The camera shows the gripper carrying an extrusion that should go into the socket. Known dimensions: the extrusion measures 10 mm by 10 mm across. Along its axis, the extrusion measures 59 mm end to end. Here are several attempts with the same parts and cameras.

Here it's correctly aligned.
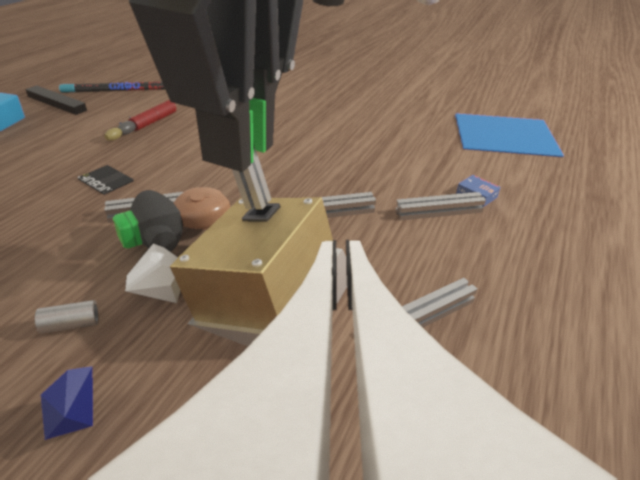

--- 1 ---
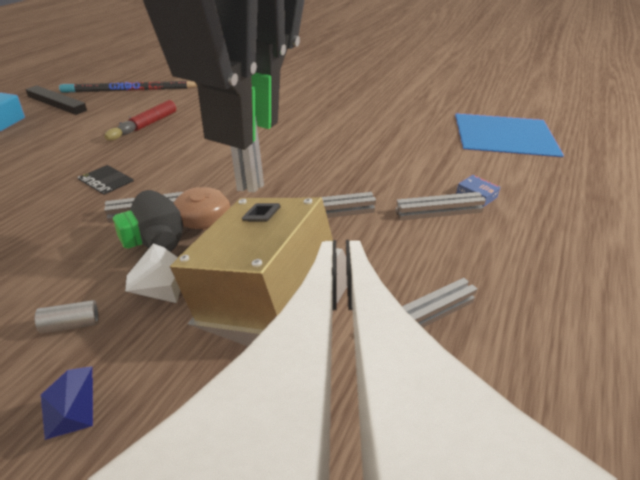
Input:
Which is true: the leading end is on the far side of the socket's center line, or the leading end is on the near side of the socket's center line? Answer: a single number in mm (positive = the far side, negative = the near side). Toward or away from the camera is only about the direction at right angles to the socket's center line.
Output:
+1.8

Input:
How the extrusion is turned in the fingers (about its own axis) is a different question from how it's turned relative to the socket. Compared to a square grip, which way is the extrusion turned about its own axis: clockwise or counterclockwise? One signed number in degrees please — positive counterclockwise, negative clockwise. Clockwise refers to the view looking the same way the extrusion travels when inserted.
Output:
+1

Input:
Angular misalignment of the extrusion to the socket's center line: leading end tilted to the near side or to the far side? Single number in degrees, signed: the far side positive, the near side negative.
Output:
-2

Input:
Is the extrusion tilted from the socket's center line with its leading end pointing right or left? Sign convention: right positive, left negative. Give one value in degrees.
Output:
-10
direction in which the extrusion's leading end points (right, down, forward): [0.06, 0.89, 0.44]

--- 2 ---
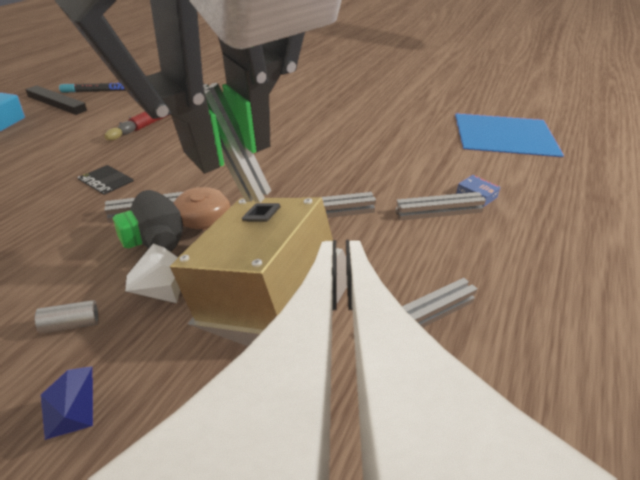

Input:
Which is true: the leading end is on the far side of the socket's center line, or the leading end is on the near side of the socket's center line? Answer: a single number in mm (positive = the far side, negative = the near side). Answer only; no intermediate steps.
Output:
-0.8

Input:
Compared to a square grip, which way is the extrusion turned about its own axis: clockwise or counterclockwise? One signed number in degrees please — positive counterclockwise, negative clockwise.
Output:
+24

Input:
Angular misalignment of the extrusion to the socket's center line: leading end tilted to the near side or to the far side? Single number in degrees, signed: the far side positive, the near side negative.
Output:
+5

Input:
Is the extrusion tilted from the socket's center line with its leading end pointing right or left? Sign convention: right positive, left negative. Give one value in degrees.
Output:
+8
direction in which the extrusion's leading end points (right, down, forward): [0.33, 0.74, 0.58]

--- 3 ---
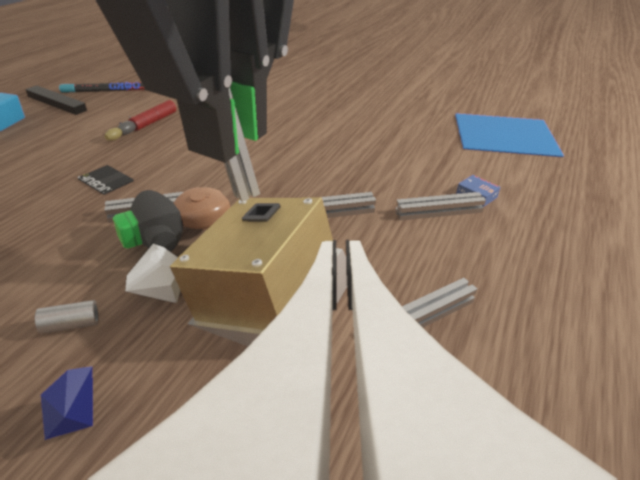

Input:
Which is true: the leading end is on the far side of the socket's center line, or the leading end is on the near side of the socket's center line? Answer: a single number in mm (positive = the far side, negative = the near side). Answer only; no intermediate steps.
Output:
-0.4

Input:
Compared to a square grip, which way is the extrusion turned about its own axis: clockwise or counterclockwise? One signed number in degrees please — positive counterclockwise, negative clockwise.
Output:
-26

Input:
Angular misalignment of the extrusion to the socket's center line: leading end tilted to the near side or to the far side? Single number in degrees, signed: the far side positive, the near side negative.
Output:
+1

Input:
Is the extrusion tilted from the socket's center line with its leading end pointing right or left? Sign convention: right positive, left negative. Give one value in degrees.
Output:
-2
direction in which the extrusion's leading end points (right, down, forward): [0.19, 0.83, 0.52]

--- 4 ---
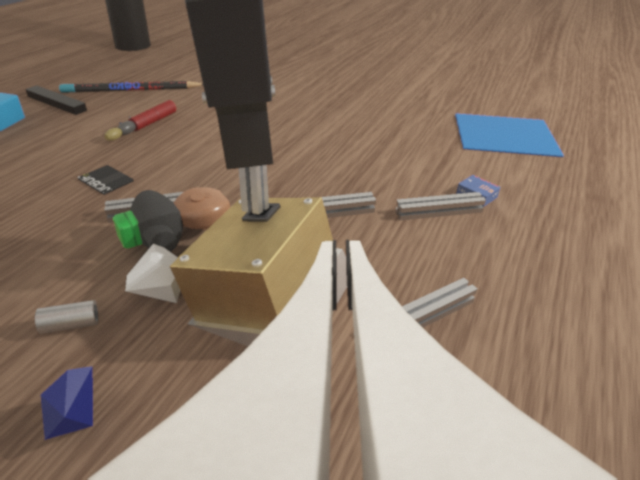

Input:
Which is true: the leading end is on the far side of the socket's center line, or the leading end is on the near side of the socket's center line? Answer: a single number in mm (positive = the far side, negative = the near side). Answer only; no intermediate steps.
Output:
-0.9

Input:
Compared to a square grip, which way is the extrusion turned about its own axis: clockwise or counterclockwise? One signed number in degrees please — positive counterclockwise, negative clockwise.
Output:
-33

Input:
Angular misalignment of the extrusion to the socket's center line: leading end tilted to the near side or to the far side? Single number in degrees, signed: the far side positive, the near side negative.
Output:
-4

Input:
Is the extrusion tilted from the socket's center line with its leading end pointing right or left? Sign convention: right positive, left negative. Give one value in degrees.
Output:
-14
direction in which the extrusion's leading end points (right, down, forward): [0.01, 0.91, 0.41]

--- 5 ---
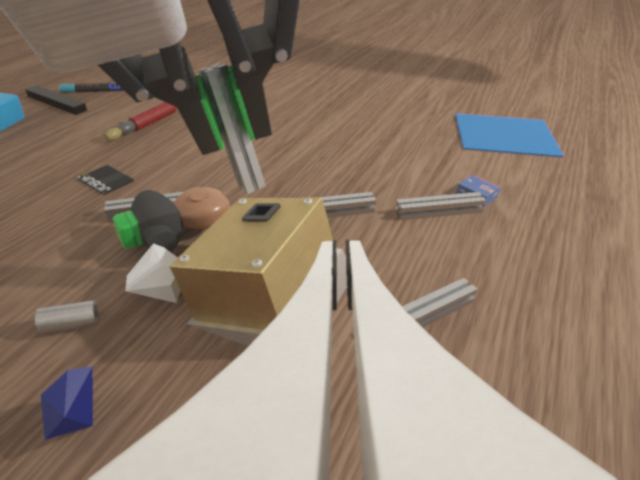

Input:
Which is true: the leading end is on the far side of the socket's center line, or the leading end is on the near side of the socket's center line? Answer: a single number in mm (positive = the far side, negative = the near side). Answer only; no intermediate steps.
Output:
-3.8

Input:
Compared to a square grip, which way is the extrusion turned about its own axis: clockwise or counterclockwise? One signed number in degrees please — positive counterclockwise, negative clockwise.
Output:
+22

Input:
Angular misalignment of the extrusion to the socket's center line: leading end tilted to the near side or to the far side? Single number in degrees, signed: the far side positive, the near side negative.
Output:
0

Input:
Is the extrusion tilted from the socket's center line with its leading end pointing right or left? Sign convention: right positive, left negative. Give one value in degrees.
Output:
0
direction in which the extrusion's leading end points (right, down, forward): [0.23, 0.83, 0.50]
